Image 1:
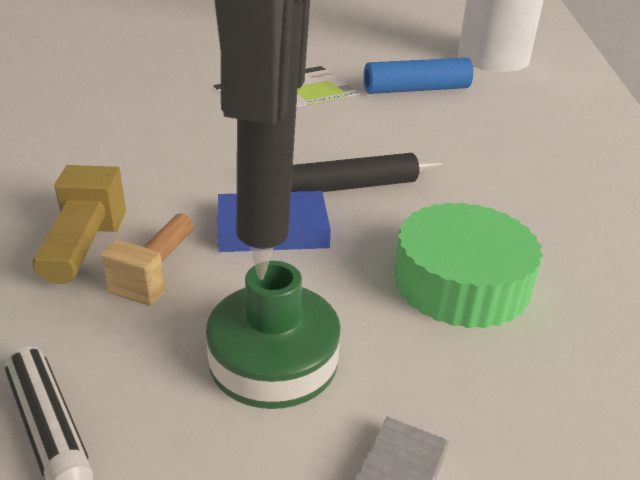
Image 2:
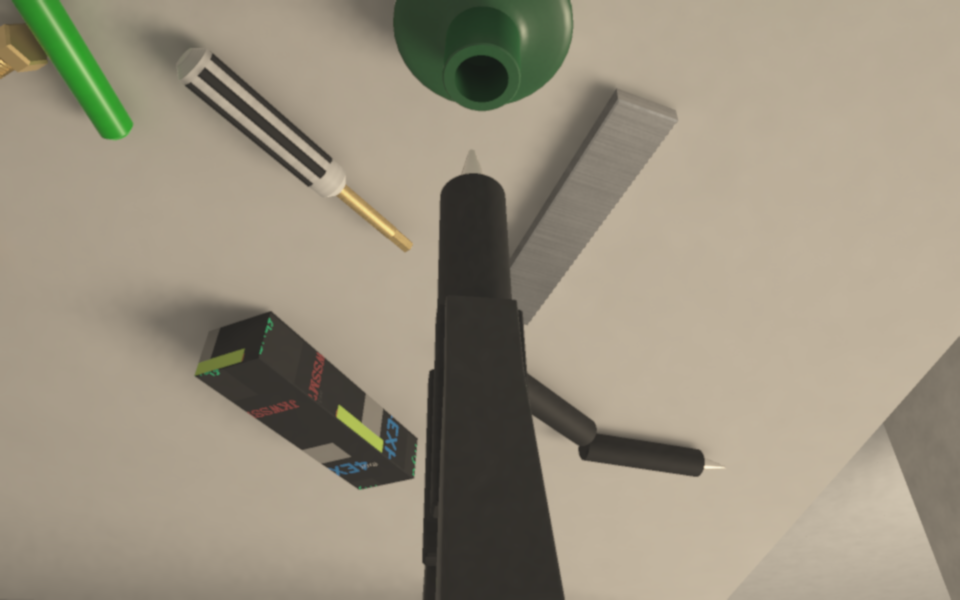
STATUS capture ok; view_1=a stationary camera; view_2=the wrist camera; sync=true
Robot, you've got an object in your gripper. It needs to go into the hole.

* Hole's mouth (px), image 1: [273, 277]
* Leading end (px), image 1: [260, 277]
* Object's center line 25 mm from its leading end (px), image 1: [263, 212]
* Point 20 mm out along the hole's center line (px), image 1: [273, 230]
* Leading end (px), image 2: [471, 152]
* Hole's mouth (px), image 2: [481, 79]
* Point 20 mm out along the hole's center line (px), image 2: [479, 128]
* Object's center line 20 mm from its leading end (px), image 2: [472, 204]
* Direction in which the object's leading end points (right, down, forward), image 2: [-0.02, -0.77, 0.64]
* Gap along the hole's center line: 11.2 mm
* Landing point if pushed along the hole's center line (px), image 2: [473, 125]
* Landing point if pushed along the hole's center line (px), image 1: [261, 303]
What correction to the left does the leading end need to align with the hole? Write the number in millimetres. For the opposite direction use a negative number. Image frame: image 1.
-4.2
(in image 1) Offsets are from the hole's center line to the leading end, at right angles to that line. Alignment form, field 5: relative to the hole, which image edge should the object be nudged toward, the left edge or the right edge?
Right edge
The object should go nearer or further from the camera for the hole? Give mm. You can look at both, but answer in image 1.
Further, 13.8 mm.
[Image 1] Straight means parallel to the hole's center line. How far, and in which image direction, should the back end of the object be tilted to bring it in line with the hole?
2.3° to the left
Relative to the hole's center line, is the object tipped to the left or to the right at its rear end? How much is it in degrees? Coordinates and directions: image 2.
Right, 2.2°
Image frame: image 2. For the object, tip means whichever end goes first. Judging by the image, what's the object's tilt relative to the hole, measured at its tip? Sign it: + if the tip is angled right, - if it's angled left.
-2.2°
